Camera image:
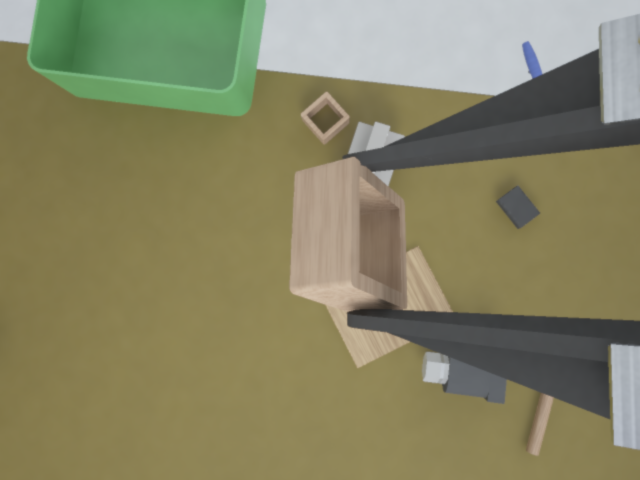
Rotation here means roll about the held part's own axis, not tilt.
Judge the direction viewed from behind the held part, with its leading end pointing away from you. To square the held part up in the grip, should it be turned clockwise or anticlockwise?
anticlockwise
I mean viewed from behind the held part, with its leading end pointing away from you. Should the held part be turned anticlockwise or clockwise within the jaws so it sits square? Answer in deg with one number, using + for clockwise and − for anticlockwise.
-17
